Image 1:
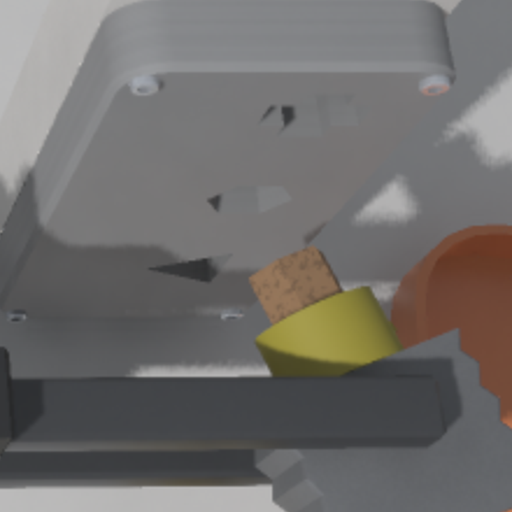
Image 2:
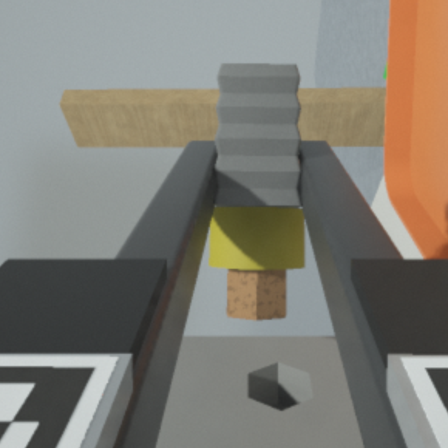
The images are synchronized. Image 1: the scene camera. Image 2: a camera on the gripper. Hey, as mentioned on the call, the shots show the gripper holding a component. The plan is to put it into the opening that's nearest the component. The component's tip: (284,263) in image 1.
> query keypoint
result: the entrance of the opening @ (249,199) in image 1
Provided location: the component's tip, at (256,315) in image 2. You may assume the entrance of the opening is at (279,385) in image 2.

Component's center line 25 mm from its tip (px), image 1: (344,374)
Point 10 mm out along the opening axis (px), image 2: (279,346)
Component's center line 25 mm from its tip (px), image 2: (257,213)
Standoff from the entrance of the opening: 16.2 mm
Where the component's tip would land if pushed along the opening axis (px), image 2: (256,375)
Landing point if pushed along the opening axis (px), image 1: (273,189)

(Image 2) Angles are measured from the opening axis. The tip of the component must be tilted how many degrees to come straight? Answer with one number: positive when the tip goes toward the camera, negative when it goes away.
-21.0°

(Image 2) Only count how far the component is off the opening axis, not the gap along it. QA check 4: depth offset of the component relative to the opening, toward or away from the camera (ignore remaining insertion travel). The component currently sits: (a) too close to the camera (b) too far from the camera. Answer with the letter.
b

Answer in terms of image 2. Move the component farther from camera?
No

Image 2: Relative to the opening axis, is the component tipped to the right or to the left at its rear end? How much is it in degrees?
0.5° right

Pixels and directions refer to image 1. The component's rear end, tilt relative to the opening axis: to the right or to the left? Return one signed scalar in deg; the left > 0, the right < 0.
-19.4

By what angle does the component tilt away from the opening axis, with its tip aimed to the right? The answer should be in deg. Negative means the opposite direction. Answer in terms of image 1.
-19.4

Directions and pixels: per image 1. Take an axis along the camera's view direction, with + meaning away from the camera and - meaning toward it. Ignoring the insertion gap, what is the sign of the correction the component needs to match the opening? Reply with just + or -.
+

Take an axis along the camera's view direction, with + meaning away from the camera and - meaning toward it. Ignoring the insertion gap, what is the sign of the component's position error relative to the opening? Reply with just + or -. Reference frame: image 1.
-
